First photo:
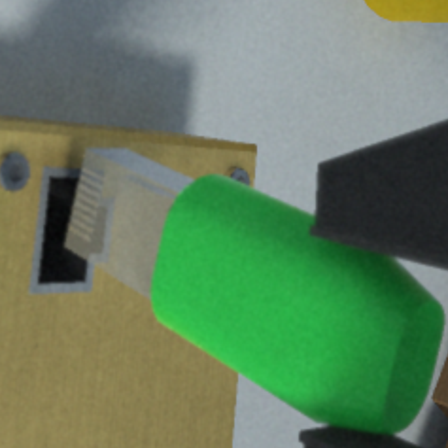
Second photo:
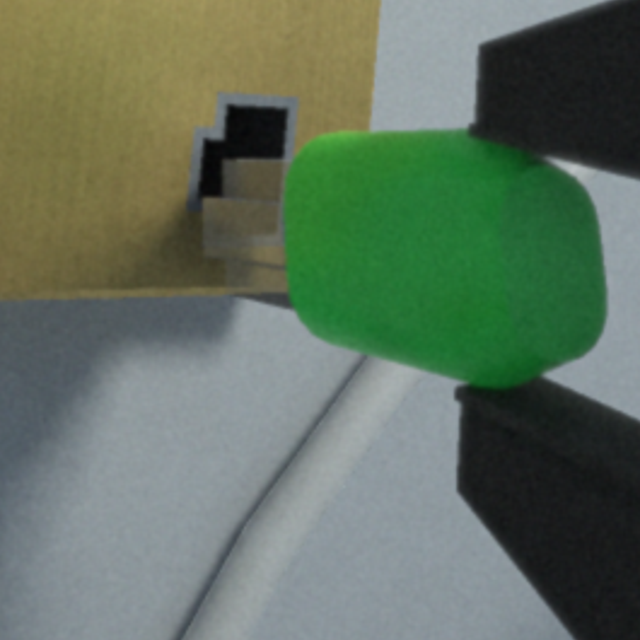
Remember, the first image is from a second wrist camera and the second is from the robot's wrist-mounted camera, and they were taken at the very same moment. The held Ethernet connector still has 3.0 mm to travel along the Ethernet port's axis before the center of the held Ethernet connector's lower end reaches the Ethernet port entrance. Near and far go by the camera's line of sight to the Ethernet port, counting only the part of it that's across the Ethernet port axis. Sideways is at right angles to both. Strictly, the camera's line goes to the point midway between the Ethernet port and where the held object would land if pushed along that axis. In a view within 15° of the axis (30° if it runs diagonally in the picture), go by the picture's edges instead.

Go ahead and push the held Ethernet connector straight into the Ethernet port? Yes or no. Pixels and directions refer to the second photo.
No. Tilt the held Ethernet connector's back end 9° toward the bottom of the picture and 8° away from the viewer, pivoting on its tip. Roll it 2° clockwise, as seen from its back end. Shift the held Ethernet connector 5 mm toward the top of the picture. Then slide it straight in.
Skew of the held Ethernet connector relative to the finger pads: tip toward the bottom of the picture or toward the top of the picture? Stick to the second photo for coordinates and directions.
Down
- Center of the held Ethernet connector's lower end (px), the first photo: (94, 195)
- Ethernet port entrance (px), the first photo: (67, 230)
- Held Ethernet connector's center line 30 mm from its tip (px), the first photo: (316, 315)
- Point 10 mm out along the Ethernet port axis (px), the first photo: (124, 247)
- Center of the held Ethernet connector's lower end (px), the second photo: (254, 225)
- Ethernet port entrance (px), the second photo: (251, 170)
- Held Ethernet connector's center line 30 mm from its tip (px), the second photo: (459, 250)
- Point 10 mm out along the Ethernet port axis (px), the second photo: (312, 194)
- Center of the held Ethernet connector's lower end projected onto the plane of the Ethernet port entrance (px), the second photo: (237, 217)
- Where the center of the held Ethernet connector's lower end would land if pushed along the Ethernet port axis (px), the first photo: (78, 191)
